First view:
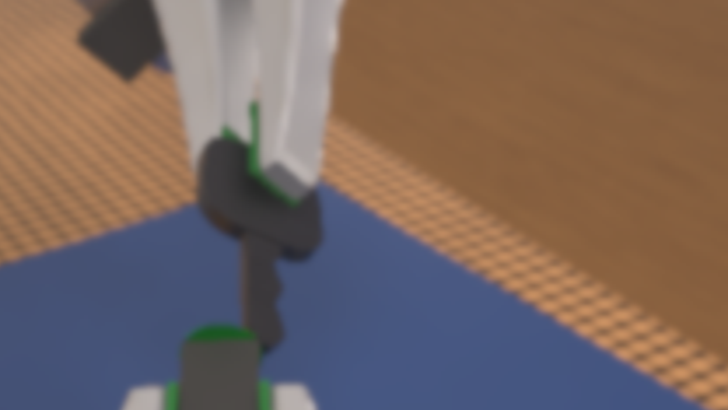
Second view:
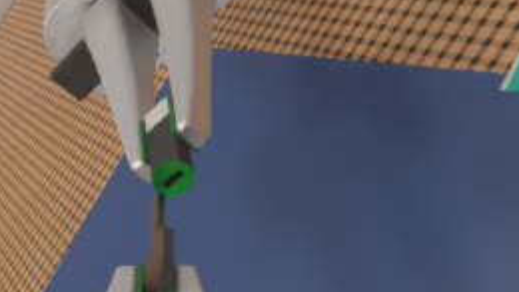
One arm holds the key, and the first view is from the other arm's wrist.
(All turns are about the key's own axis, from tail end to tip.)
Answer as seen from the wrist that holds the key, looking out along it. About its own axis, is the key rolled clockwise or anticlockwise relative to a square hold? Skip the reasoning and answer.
Clockwise

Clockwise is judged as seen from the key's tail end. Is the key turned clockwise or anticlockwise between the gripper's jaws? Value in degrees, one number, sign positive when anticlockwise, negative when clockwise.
-17
